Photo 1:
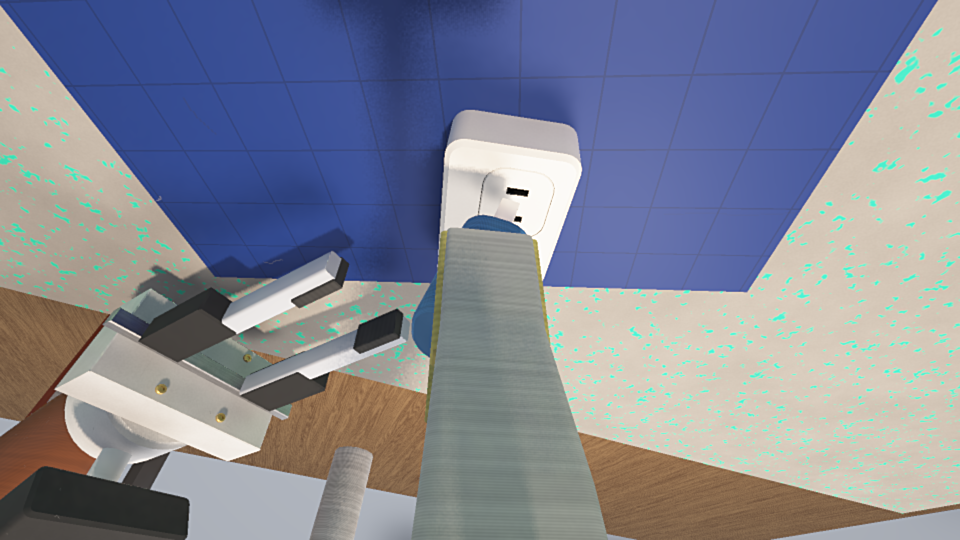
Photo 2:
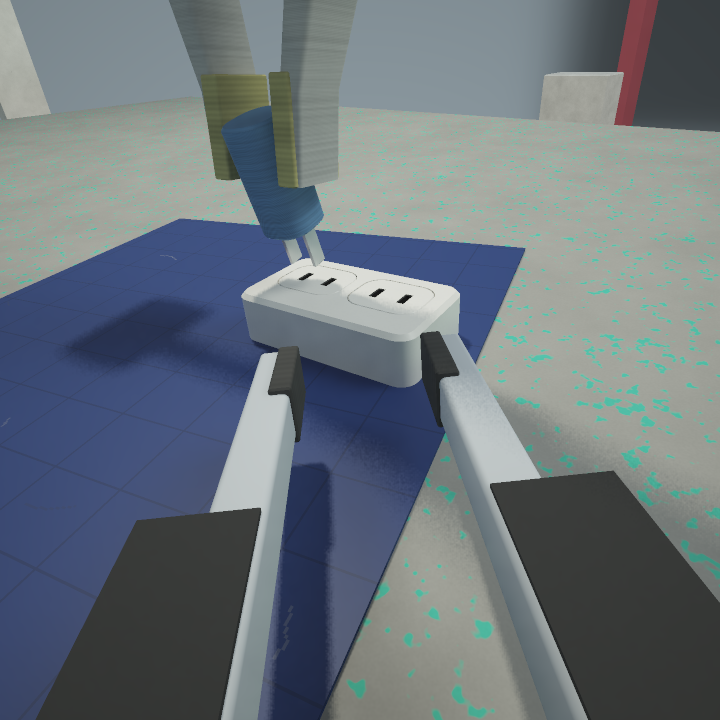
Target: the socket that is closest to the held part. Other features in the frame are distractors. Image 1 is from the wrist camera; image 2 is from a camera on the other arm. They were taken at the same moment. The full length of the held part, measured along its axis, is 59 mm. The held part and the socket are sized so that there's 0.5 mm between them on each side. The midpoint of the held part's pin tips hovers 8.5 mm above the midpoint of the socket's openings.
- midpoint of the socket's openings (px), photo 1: [514, 205]
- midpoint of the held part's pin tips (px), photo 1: [507, 216]
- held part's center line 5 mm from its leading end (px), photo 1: [504, 224]
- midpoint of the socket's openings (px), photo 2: [317, 279]
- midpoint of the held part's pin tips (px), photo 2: [308, 261]
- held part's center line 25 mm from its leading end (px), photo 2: [287, 207]
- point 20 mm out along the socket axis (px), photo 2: [311, 234]
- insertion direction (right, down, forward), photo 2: [0.06, 0.84, 0.54]
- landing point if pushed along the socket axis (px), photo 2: [310, 280]
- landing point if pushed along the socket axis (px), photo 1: [508, 200]
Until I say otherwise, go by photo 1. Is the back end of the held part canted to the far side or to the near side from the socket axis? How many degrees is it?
6 degrees to the near side
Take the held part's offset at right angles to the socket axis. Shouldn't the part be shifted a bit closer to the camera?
No
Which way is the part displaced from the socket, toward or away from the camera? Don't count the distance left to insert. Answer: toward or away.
toward
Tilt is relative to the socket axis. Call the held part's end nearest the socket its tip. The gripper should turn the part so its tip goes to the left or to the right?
So the tip goes to the left.
